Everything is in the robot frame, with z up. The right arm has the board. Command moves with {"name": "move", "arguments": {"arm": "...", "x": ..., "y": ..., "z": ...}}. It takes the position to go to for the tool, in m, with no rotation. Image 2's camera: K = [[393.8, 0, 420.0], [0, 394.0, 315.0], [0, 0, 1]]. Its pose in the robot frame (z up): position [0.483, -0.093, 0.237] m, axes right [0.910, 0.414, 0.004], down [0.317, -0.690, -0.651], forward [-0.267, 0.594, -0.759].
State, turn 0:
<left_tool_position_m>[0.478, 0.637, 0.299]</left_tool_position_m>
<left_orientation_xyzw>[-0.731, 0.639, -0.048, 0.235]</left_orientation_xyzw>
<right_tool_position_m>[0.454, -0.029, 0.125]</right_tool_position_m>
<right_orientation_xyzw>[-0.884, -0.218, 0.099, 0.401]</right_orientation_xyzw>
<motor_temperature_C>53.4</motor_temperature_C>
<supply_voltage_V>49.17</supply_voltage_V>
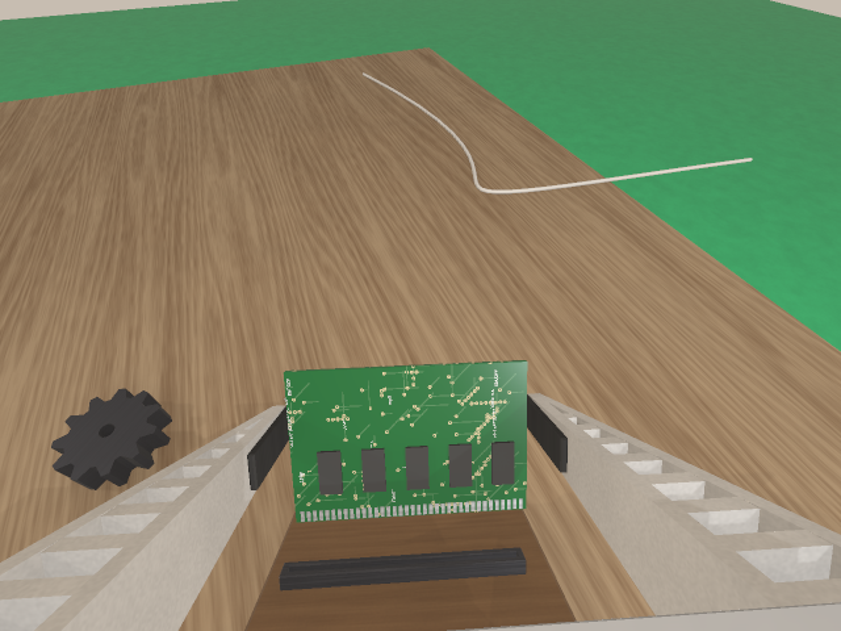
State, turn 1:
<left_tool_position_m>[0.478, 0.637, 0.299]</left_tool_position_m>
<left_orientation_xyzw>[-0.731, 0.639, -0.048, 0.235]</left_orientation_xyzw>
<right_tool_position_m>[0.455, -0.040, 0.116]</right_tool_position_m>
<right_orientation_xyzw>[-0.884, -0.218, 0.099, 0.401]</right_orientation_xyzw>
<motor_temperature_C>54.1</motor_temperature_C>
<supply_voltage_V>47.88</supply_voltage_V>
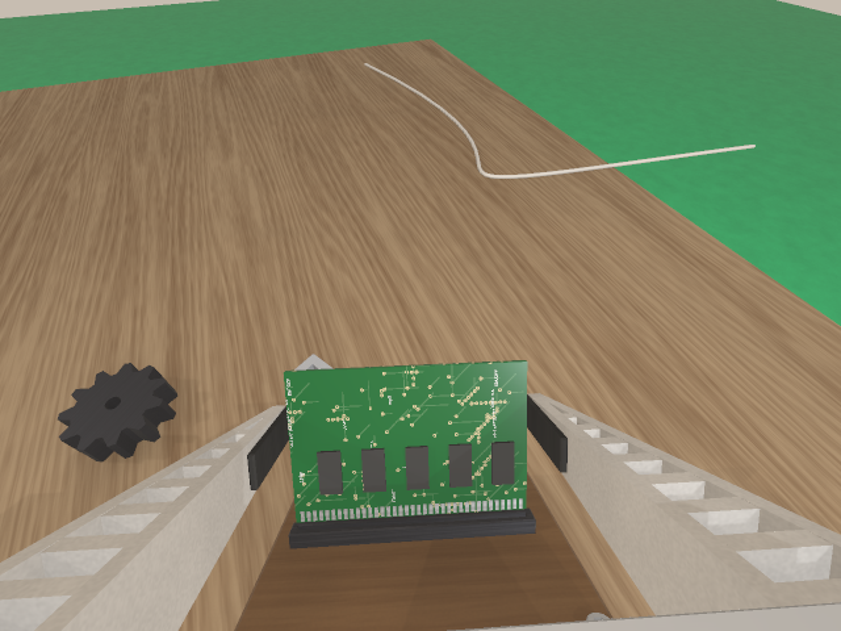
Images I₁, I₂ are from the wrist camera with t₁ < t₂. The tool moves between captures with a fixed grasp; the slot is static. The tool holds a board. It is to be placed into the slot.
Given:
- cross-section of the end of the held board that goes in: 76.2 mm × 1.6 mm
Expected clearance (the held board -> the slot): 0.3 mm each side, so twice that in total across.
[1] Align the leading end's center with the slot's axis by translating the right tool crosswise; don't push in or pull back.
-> {"name": "move", "arguments": {"arm": "right", "x": 0.455, "y": -0.040, "z": 0.116}}
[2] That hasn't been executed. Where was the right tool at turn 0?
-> [0.454, -0.029, 0.125]
